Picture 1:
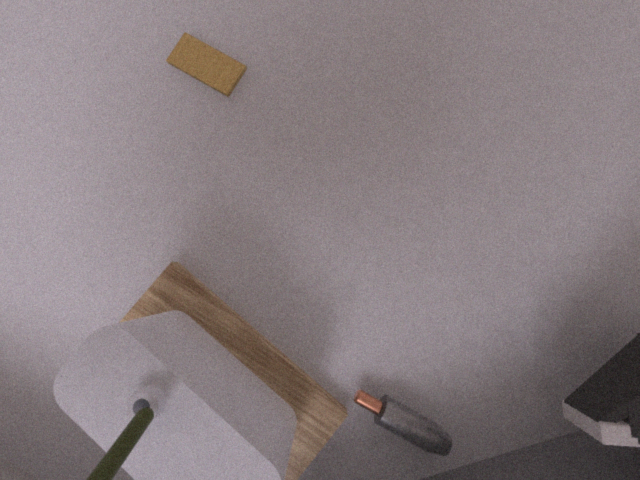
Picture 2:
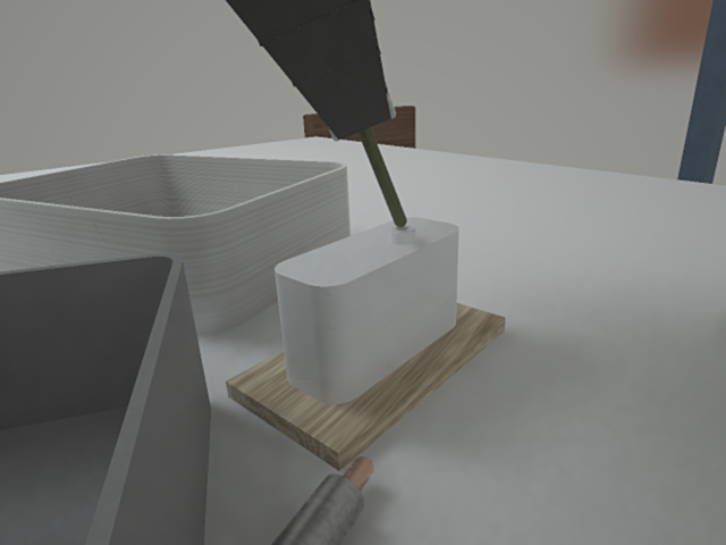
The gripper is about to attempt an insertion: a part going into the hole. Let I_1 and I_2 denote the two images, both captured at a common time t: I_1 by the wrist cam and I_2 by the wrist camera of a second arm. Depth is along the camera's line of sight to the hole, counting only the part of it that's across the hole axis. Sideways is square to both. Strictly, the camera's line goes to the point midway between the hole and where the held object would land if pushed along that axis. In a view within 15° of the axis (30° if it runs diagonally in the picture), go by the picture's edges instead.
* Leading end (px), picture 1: (149, 410)
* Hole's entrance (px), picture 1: (141, 407)
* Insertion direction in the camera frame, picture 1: [0.03, 0.10, 0.99]
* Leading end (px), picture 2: (402, 226)
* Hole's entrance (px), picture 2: (402, 228)
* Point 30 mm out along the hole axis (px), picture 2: (401, 136)
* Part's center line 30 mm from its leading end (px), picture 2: (368, 140)
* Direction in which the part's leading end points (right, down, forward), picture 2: [0.38, 0.86, 0.34]
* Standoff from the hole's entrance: 1.5 mm
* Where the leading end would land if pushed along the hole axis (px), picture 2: (402, 231)
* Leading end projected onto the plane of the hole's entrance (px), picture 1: (152, 407)
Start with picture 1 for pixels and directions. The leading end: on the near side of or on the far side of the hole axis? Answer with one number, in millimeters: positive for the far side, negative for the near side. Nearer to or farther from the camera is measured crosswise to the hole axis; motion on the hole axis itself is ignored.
-2.4
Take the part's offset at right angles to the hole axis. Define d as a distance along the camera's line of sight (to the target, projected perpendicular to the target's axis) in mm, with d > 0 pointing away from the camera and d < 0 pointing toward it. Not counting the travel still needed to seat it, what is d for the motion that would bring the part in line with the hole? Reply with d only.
2.4
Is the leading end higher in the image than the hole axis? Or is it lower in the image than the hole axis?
Lower
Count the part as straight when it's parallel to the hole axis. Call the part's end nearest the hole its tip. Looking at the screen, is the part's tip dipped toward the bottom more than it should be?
No
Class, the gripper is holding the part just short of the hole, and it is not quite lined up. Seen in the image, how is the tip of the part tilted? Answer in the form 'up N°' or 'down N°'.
up 16°
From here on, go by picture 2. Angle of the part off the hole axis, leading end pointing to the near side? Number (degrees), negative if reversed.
-1
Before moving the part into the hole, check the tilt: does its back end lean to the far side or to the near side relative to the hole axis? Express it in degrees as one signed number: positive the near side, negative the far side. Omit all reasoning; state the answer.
1
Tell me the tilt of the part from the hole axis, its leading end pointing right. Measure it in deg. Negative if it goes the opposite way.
20
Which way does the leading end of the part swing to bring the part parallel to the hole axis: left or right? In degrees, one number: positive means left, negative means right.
20
